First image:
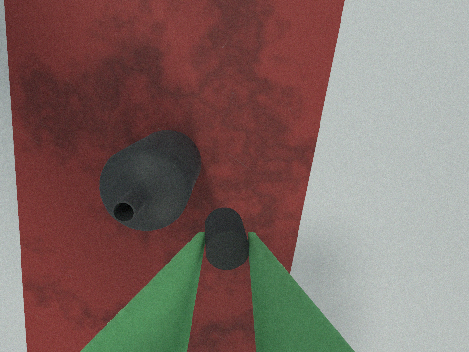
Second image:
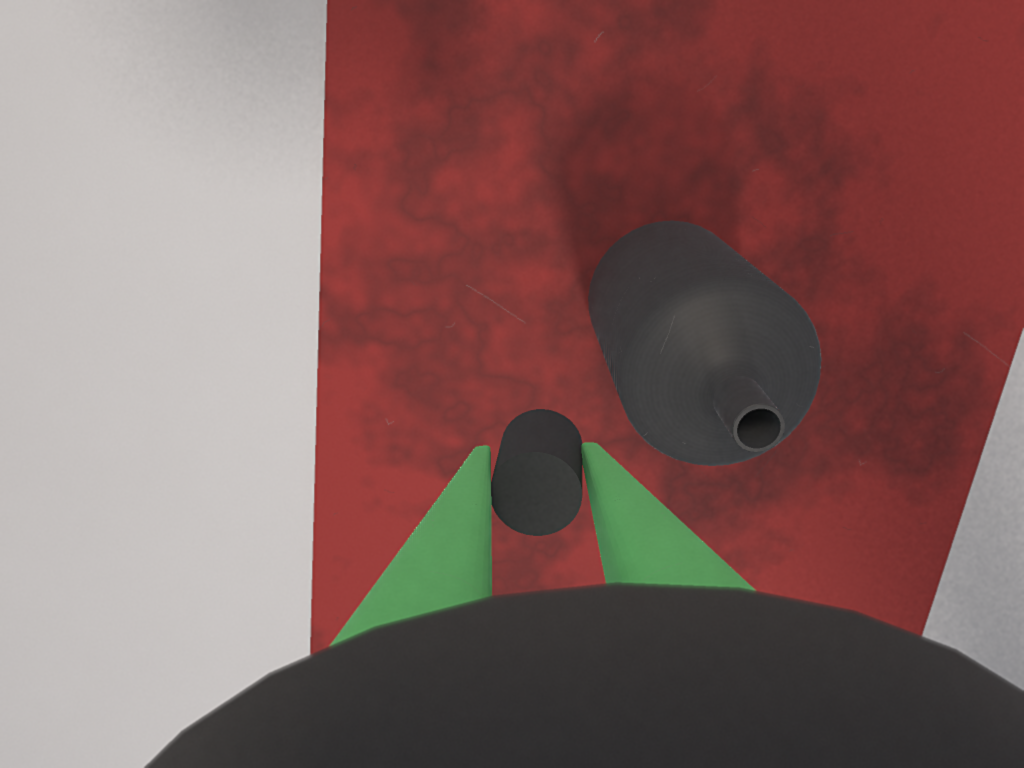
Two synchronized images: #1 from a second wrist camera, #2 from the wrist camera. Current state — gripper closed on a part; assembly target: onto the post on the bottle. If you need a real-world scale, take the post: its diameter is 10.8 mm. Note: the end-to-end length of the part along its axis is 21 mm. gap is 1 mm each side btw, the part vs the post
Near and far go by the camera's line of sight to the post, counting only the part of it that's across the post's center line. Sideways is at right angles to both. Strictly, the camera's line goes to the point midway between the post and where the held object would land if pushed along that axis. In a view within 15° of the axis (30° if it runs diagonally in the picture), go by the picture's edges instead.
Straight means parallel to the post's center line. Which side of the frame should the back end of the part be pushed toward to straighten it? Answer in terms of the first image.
Left
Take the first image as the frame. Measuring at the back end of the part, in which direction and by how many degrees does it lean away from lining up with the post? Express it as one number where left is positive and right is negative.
-6°
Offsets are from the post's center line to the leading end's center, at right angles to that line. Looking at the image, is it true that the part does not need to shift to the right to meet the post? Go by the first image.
Yes
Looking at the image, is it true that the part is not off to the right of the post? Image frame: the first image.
No
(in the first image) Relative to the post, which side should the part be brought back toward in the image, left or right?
Left
